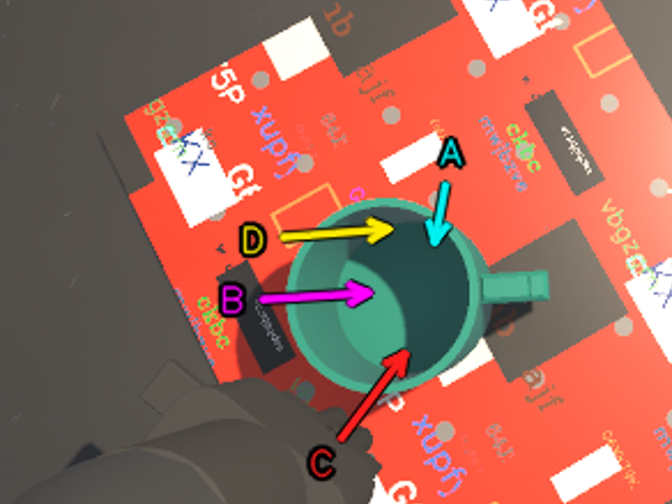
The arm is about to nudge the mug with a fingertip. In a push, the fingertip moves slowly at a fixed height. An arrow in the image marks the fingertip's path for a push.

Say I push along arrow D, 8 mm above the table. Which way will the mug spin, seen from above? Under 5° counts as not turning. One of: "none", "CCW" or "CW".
CW
